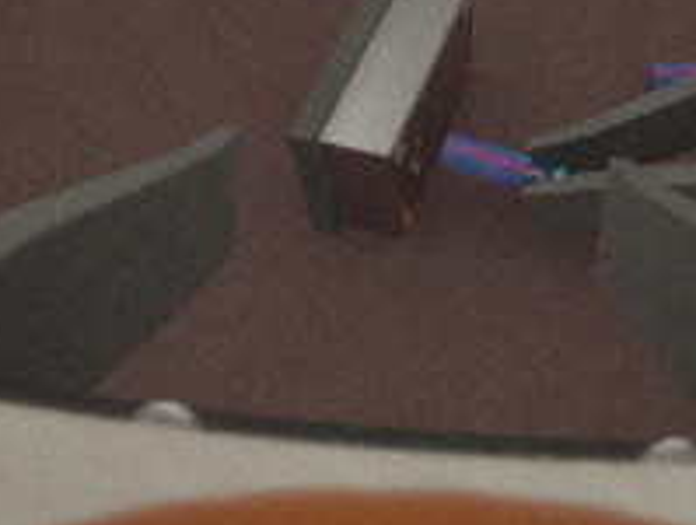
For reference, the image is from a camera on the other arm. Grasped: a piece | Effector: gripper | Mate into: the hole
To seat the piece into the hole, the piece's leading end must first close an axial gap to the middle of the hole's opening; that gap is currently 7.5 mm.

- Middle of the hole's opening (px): (418, 152)
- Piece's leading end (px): (445, 150)
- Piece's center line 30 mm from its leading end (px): (540, 179)
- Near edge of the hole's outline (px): (413, 151)
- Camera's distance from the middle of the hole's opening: 29.0 cm
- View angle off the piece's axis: 79°
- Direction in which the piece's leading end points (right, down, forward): [-0.93, -0.29, 0.22]
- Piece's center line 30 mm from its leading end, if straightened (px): (542, 171)
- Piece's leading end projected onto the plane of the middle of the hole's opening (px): (422, 145)

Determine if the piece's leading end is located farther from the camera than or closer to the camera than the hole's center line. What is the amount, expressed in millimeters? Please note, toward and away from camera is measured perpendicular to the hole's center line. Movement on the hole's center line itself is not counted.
Unclear from this view: somewhere between 5 mm closer and 12 mm farther. A closer look or another angle would help.

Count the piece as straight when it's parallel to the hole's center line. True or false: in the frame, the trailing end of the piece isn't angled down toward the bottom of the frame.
False
